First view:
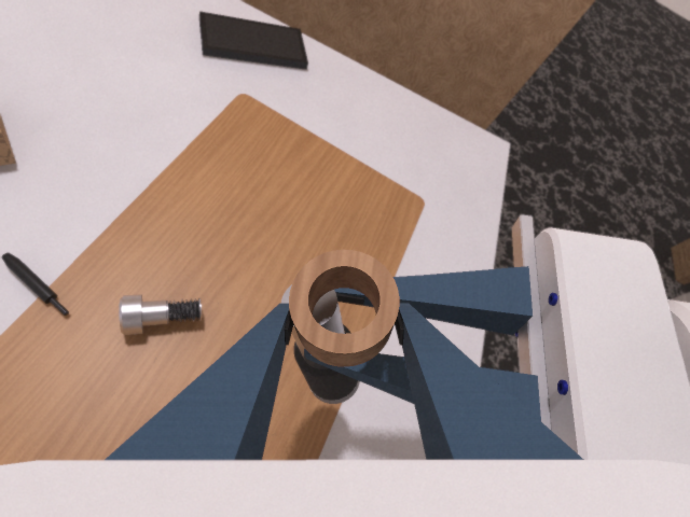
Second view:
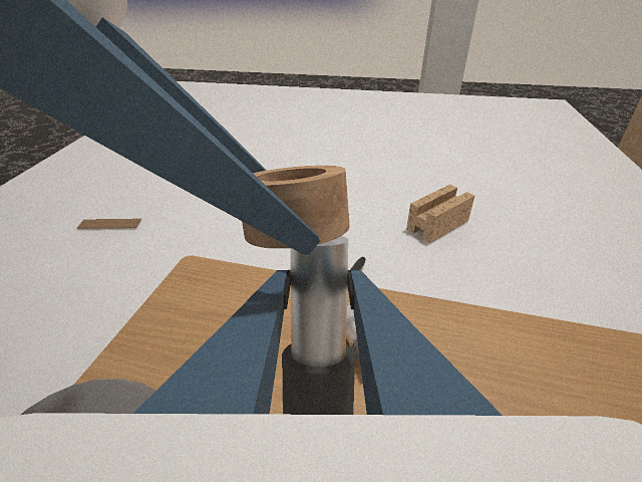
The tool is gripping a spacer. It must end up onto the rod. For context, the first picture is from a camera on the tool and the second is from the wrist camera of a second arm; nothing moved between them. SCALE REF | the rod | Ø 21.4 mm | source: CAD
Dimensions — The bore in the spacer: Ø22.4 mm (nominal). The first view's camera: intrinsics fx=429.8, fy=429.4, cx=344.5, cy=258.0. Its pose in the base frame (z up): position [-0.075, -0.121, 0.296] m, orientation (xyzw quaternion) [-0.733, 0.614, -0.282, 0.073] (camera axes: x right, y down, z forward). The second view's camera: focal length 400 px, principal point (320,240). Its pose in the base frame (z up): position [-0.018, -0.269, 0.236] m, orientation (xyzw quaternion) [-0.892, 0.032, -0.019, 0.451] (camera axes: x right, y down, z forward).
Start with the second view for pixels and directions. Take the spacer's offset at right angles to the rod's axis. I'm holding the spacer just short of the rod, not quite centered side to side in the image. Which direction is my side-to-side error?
Leftward.
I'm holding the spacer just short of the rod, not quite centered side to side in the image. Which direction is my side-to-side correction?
Rightward.
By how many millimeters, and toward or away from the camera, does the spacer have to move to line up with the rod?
14.9 mm away from the camera.
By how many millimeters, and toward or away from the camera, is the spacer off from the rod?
14.9 mm toward the camera.
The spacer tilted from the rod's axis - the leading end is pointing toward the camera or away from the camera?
Away
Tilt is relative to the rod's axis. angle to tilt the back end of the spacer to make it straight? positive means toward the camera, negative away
-6°
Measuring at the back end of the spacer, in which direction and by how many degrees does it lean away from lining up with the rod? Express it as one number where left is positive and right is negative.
+6°
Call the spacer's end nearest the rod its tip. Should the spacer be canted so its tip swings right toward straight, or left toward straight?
Left
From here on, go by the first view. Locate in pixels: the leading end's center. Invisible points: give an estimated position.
(344,317)
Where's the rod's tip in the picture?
(309,302)
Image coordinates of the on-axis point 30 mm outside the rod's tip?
(294,259)
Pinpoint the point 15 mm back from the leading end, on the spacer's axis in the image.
(344,302)
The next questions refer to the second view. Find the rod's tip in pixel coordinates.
(319,239)
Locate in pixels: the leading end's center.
(297,231)
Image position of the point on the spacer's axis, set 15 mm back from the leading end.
(292,185)
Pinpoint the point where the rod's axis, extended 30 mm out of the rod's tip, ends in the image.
(320,155)
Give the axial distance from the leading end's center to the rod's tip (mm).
5.9 mm
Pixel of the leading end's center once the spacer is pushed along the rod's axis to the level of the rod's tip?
(297,248)
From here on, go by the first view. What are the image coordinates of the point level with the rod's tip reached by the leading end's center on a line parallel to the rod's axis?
(345,324)
